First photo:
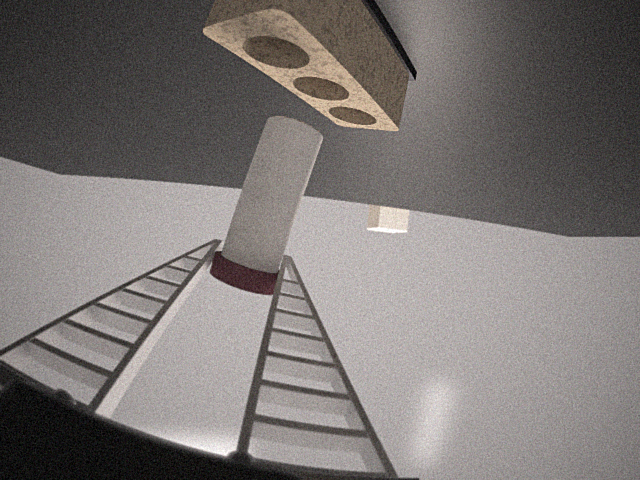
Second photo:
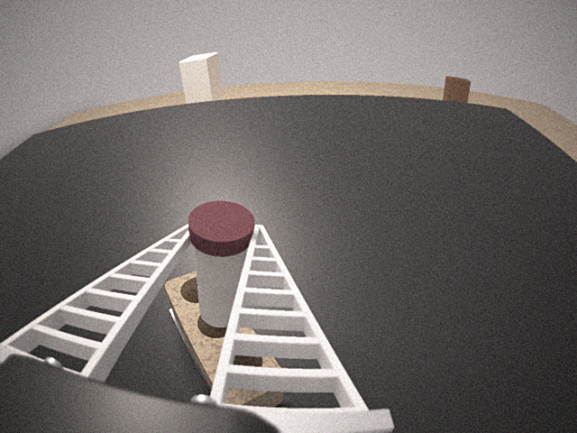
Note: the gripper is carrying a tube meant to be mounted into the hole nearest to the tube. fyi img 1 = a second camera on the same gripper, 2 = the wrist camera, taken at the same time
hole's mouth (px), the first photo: x=320, y=89
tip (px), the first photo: x=295, y=127
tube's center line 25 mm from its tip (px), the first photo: x=278, y=176
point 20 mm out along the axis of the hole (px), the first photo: x=311, y=125
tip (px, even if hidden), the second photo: x=220, y=311
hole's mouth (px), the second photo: x=216, y=322
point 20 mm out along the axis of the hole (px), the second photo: x=213, y=305
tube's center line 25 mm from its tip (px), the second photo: x=220, y=286
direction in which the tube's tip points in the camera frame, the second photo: [-0.16, 0.80, 0.58]
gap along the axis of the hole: 25.0 mm
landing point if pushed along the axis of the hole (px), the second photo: x=223, y=332
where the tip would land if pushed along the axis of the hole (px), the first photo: x=308, y=80
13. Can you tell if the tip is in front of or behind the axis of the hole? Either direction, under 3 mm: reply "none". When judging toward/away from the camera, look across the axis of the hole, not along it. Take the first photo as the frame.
in front
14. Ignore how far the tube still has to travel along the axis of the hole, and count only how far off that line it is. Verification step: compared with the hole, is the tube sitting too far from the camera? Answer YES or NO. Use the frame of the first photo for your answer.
NO
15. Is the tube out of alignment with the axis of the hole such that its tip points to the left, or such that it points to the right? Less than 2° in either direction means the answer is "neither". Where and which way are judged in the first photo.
right
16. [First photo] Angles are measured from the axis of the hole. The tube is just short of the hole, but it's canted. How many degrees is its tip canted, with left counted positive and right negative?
-6°
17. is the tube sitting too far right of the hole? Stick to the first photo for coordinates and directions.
no
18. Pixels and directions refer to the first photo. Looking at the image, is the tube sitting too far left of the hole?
Yes
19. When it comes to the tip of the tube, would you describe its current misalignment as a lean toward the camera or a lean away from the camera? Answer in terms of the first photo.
Away
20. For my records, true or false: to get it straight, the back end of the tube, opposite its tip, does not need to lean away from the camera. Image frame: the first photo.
False
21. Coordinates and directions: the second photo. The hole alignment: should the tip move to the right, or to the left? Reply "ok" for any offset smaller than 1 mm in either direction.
left
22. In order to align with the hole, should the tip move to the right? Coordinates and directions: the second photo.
no
